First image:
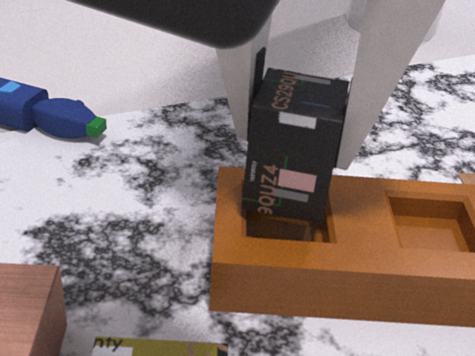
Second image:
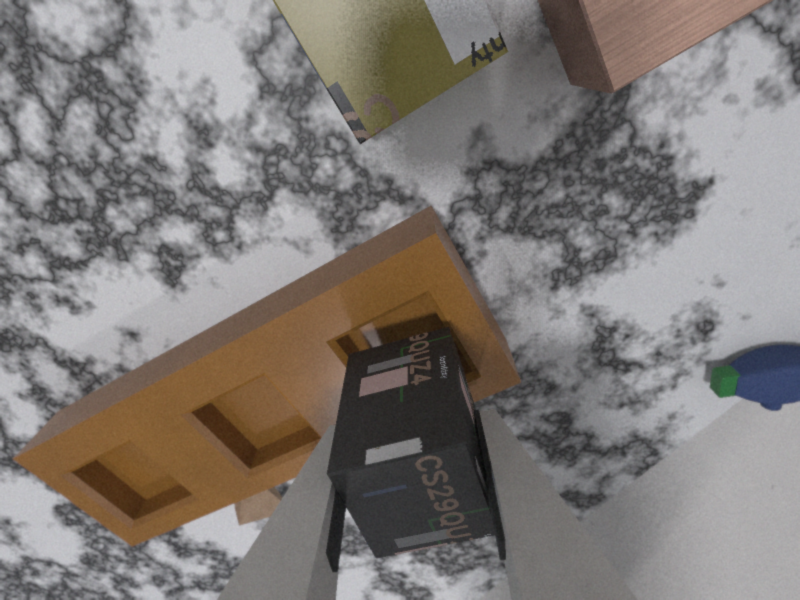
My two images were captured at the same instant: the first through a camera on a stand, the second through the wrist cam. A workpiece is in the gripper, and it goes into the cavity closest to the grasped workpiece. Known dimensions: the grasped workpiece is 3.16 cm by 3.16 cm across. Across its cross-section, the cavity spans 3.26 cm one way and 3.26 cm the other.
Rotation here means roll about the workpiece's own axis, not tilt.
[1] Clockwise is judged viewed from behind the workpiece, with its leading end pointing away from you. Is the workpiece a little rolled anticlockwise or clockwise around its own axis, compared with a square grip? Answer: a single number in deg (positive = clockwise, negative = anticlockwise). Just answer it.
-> -11
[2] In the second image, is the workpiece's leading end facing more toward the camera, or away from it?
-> Away
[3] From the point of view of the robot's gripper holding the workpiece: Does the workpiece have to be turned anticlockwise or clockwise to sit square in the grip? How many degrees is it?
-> 11° clockwise
